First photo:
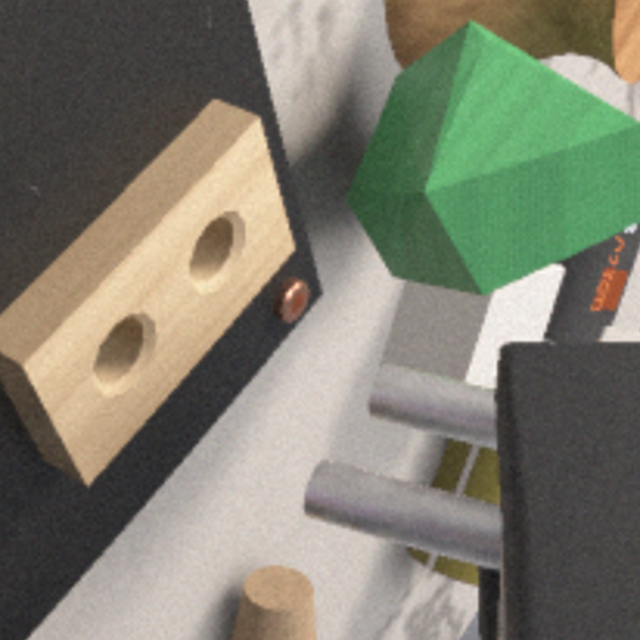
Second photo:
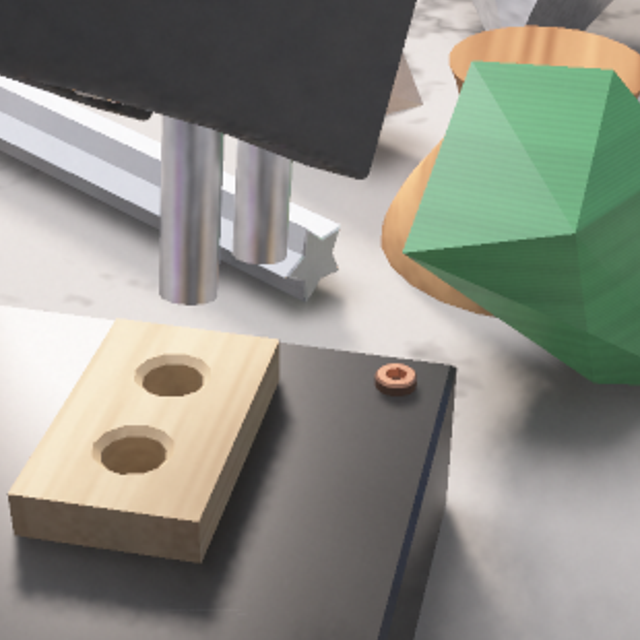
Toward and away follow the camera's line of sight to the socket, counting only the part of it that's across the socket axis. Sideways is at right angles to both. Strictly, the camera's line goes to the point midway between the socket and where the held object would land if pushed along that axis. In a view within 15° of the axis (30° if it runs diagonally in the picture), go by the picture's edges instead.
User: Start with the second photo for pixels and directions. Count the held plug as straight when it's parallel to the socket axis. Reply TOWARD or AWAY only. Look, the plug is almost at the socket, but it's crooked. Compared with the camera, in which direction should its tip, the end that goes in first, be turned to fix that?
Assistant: AWAY
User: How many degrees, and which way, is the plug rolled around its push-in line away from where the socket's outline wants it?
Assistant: 15° clockwise.
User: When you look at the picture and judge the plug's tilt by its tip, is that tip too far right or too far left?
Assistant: The tip is too far left.
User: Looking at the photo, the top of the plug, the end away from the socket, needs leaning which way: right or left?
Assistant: left
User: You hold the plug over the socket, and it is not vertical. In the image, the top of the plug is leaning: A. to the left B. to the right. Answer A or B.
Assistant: B
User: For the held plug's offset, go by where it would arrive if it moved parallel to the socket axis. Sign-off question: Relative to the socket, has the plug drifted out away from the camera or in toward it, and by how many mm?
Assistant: In toward the camera, 2.7 mm
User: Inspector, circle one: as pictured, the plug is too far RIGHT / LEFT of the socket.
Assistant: Right
